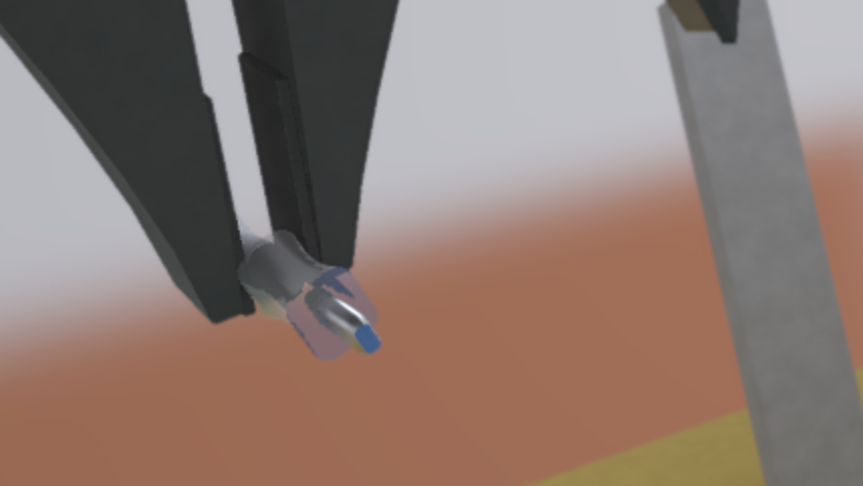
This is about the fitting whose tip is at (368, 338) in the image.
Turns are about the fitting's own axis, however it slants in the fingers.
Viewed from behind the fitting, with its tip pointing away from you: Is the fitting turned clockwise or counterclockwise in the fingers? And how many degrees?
18° clockwise
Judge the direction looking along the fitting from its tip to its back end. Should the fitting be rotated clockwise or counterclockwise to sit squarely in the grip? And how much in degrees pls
18° clockwise
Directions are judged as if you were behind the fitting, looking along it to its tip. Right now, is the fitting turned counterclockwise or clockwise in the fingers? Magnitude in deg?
18° clockwise
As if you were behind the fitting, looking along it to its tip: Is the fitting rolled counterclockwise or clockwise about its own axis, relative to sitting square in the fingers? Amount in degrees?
18° clockwise
